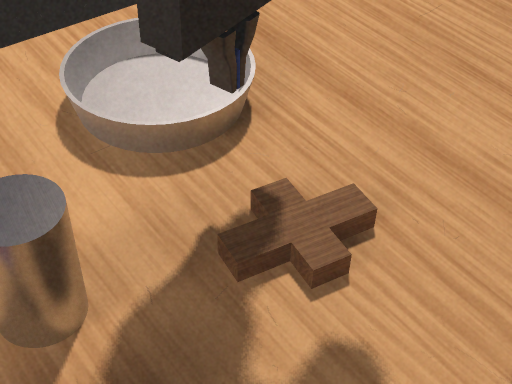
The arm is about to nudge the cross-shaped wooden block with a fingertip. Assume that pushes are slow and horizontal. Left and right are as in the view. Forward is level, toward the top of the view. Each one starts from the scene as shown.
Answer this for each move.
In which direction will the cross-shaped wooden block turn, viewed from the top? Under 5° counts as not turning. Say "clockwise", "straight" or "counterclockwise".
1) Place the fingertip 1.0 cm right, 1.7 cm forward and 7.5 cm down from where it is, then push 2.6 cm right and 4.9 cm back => straight
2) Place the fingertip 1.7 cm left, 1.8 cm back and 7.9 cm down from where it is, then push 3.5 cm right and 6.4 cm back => counterclockwise
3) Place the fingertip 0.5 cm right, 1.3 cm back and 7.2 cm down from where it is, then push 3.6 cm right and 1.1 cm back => clockwise
